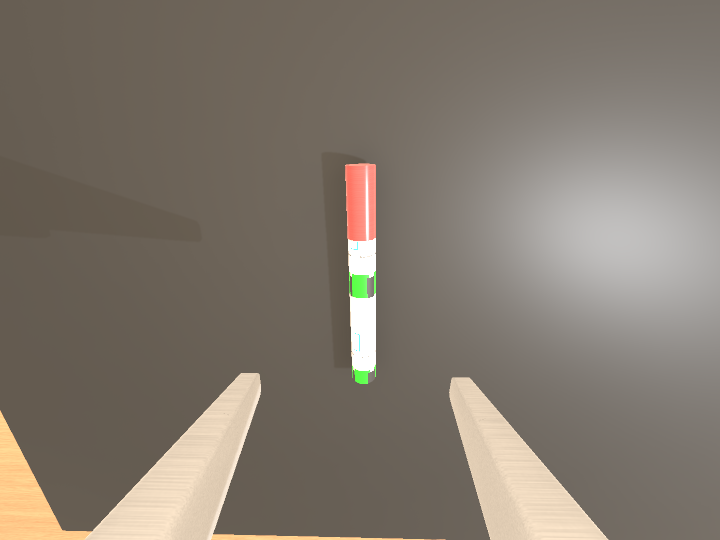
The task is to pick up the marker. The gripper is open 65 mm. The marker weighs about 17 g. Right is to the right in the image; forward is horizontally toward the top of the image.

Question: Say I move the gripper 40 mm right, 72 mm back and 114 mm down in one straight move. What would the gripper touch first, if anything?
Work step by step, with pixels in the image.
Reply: Path of the gripper's tip: (355, 383) to (411, 353)
Height above the table: 100 mm to -14 mm
After 108 mm, a finger hits the marker at (354, 352).
Answer: The marker

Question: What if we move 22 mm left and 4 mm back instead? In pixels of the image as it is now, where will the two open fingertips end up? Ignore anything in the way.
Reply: (197, 390) and (385, 394)

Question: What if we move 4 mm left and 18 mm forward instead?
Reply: (242, 337) and (444, 342)
